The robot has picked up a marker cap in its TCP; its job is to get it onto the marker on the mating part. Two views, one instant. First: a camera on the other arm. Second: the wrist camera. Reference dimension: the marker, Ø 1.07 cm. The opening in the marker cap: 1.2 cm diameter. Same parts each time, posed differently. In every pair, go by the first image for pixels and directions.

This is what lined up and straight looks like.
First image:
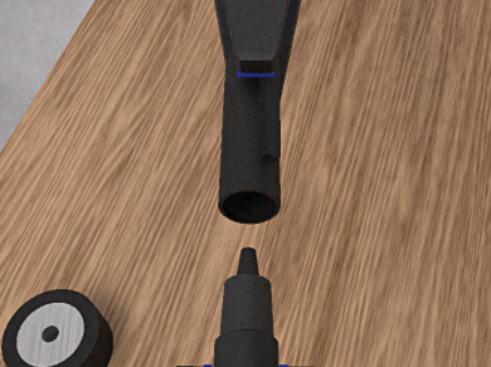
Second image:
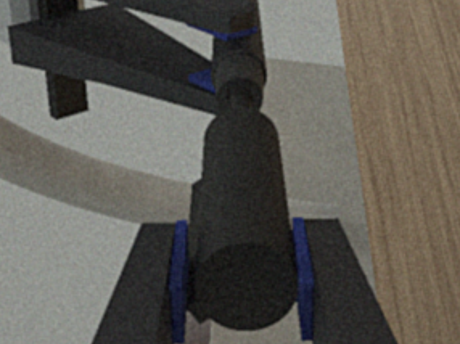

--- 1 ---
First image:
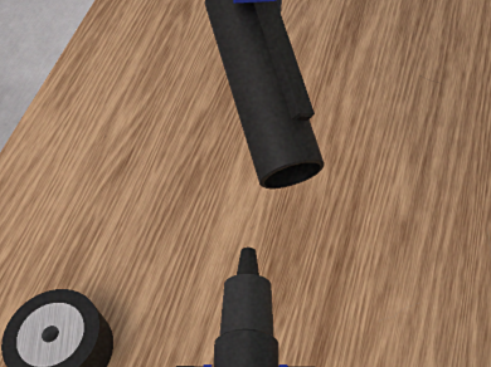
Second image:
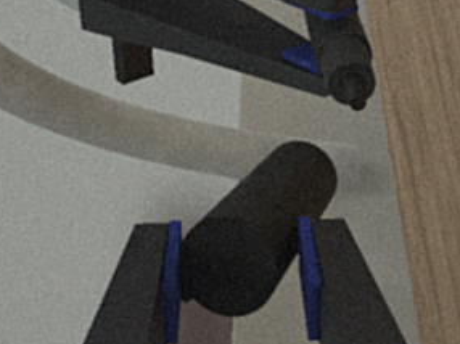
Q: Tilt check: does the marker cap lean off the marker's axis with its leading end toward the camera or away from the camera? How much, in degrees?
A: Away, 19°
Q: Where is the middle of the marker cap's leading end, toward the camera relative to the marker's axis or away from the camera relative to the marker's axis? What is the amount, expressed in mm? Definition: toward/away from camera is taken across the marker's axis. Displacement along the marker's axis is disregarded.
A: Toward, 11.6 mm
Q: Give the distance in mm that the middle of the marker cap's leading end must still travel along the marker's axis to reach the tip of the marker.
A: 11.0 mm
